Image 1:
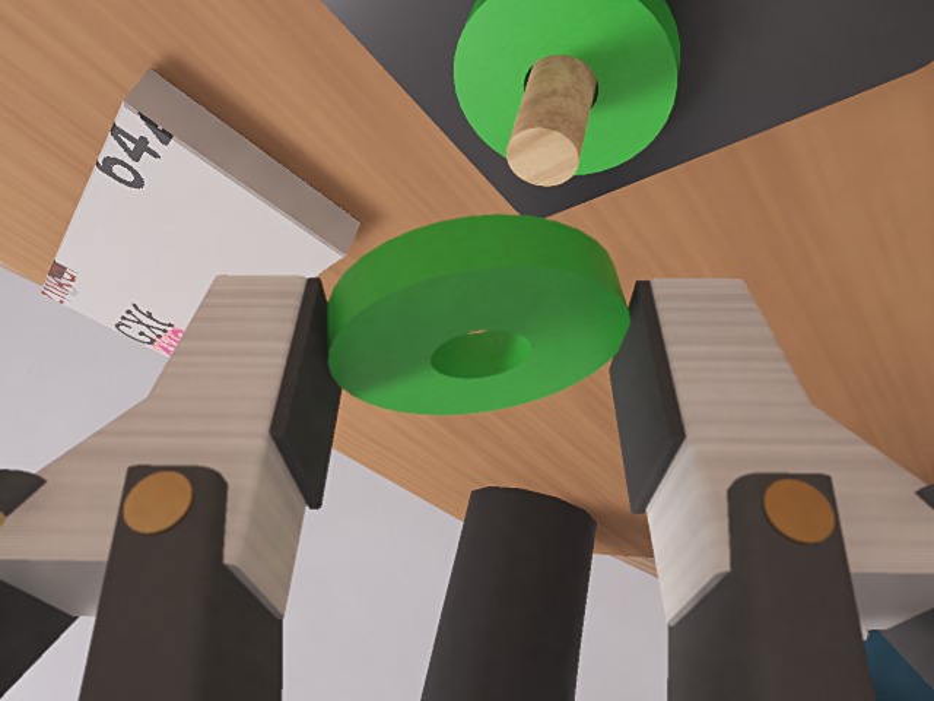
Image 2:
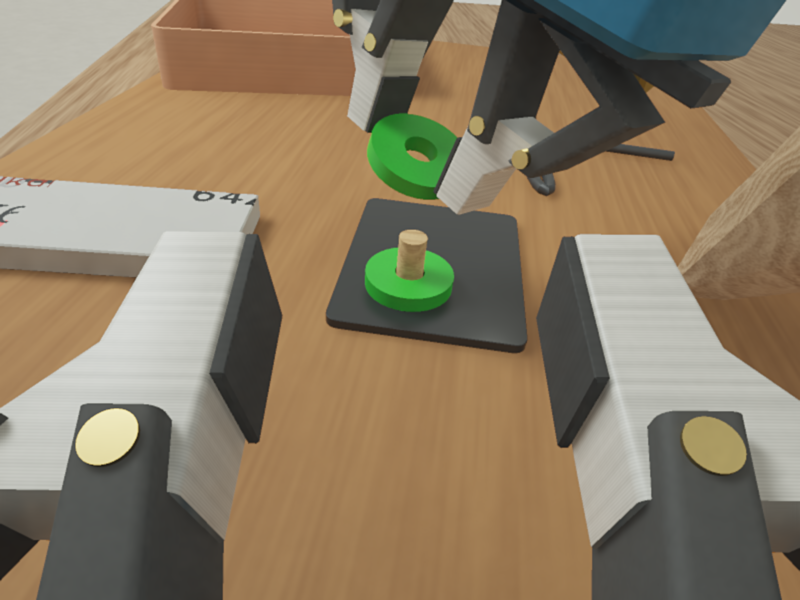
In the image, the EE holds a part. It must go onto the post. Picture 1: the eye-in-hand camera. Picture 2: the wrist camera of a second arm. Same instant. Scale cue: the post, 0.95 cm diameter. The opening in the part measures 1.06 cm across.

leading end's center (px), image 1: (473, 309)
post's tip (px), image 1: (542, 158)
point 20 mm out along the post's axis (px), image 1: (509, 278)
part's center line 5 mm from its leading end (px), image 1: (479, 349)
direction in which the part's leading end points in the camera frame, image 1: [-0.13, -0.87, 0.47]
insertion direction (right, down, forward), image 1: [0.24, -0.84, 0.49]
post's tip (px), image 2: (413, 237)
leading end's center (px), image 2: (415, 162)
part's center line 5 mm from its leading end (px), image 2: (420, 150)
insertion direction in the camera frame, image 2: [-0.07, 0.79, 0.61]
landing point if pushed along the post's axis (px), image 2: (408, 232)
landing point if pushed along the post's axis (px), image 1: (519, 151)
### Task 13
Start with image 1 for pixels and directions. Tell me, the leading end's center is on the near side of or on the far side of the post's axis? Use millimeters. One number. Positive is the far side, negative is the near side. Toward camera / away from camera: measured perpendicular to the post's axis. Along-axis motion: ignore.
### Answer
-0.1
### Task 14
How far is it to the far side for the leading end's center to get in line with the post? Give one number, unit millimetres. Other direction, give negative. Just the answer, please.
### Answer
0.1
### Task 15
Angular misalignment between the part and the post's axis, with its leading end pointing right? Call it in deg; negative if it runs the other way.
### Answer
-22
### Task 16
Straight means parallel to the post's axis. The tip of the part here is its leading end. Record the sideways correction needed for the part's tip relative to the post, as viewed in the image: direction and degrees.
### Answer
Right, 22°
